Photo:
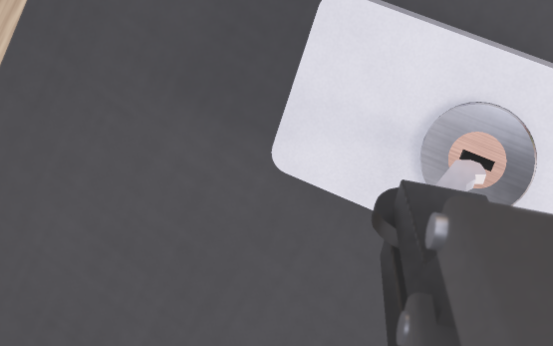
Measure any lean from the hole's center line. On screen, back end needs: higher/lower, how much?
Higher, 8°
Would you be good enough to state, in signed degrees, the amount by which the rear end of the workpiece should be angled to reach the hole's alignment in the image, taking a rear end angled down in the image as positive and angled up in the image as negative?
-8°
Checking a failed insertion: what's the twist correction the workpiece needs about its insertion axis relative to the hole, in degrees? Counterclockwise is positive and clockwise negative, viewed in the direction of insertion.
-4°
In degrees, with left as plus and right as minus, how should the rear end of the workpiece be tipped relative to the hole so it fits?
-6°
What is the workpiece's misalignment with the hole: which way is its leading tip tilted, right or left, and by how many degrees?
Right, 6 degrees
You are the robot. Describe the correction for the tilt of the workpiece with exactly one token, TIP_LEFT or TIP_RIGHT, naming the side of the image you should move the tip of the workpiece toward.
TIP_LEFT
